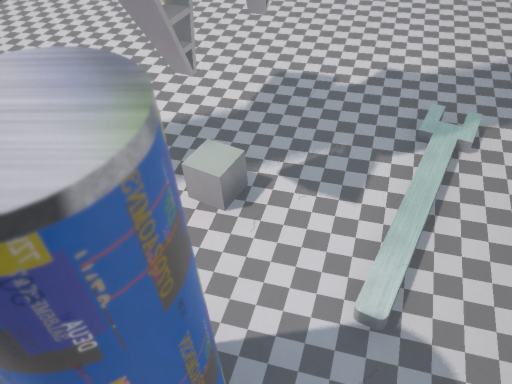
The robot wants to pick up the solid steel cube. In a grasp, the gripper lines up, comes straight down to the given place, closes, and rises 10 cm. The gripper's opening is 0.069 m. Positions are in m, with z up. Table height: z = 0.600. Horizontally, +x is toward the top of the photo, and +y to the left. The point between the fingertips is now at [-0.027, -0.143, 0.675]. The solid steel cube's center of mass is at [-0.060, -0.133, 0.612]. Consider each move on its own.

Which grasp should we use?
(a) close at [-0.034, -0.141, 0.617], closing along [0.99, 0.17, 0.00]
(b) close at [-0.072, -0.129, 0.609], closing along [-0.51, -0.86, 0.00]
(b)

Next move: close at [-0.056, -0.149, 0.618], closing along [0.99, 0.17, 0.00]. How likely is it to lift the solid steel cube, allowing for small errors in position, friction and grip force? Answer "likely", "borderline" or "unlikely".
unlikely

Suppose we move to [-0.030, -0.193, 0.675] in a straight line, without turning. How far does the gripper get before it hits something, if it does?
All the way

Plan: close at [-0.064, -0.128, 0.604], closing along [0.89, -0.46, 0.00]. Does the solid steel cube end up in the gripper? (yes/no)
yes

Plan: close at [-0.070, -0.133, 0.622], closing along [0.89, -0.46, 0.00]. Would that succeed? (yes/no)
yes

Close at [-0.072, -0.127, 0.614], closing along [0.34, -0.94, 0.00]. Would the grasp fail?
Yes

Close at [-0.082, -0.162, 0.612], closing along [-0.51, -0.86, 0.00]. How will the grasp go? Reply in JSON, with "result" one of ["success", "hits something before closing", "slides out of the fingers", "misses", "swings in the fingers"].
{"result": "hits something before closing"}

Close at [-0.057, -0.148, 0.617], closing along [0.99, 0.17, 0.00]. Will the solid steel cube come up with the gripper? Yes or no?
No

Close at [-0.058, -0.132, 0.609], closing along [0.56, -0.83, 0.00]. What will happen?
It's held firmly, and lifts cleanly.

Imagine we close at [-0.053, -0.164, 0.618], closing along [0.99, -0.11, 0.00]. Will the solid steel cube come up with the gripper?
No.

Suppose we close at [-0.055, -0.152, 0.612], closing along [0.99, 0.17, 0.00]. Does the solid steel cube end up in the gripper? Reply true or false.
false

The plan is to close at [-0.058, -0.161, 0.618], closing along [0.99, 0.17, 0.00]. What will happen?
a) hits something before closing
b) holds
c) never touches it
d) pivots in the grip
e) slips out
c
